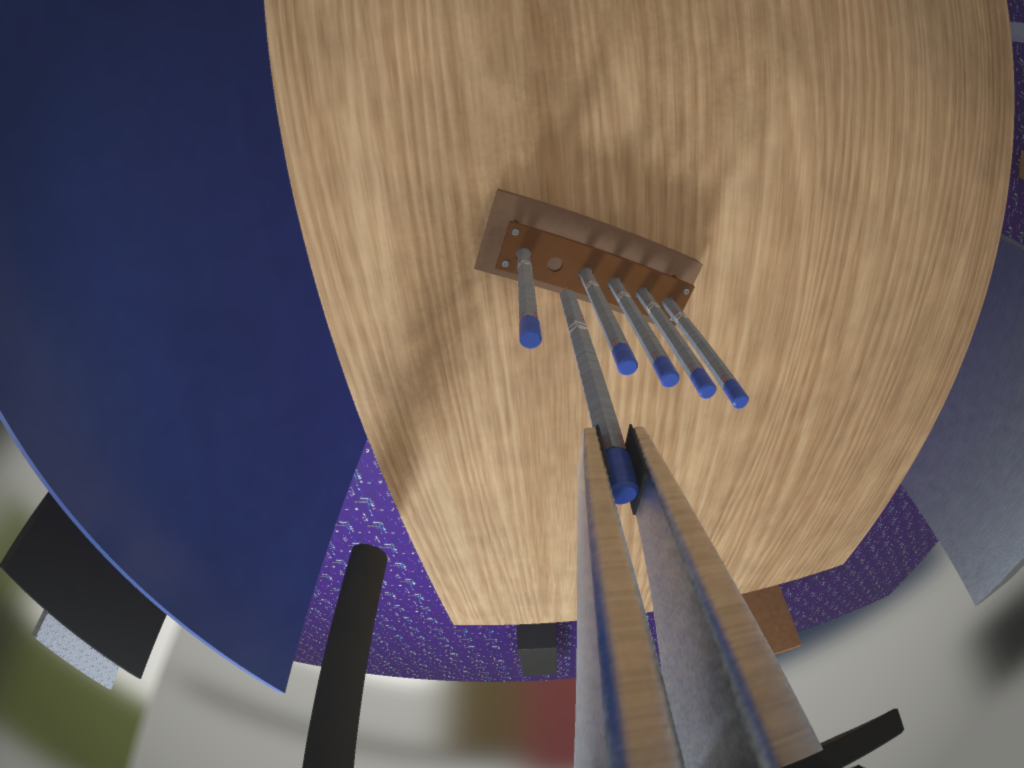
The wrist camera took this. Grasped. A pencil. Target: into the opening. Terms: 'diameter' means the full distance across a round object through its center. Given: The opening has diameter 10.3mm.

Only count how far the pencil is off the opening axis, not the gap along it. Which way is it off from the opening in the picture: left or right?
Right

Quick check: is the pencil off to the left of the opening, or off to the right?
It's off to the right.

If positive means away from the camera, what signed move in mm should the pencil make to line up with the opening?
+1.9 mm
